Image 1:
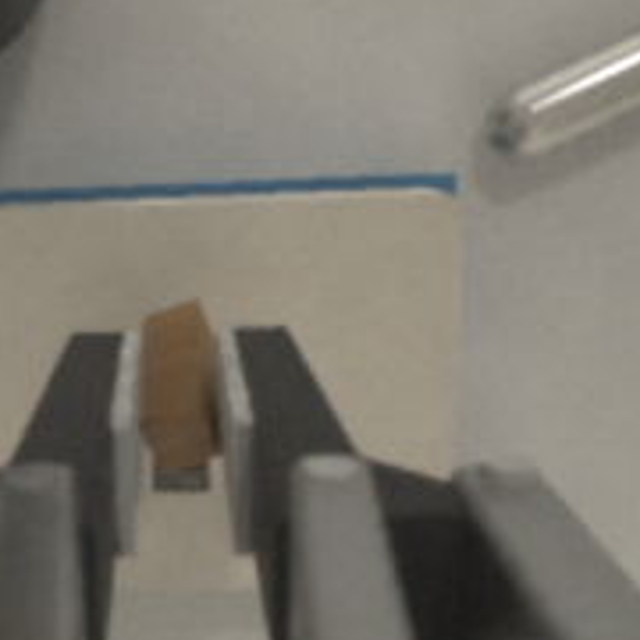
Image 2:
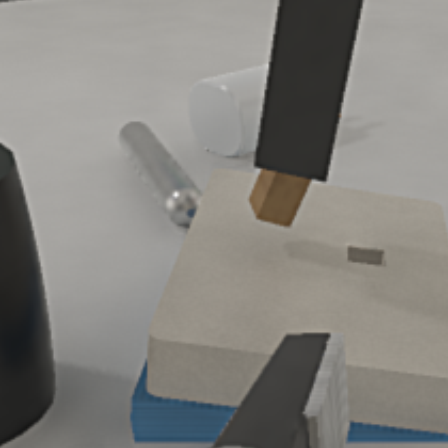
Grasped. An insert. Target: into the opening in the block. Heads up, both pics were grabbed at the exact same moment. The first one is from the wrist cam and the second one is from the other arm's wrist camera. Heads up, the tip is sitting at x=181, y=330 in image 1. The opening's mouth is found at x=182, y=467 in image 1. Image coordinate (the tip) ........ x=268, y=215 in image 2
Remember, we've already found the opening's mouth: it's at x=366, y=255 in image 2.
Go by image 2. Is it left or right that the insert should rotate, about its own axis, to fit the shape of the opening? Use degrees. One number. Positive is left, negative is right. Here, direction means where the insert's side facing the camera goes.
+20
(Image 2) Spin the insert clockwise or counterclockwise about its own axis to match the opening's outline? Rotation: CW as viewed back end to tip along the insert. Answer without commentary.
clockwise
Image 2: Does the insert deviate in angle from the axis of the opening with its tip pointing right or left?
left
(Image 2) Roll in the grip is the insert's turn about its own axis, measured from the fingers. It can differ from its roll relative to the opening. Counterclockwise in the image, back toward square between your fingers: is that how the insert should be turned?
No
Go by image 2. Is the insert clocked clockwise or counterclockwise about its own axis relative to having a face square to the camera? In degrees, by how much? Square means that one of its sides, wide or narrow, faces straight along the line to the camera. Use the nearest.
counterclockwise, 24°
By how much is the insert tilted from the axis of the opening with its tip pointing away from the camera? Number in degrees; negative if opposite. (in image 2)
+1
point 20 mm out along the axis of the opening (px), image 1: x=183, y=511
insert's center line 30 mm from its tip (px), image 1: x=181, y=435
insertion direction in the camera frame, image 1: [0.04, -0.28, 0.96]
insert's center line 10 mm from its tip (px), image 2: x=283, y=179
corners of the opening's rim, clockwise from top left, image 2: x=347, y=245, x=383, y=250, x=384, y=266, x=347, y=260
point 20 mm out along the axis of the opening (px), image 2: x=379, y=179
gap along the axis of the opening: 6.5 mm
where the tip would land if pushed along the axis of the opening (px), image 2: x=265, y=239
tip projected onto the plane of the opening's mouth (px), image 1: x=180, y=321
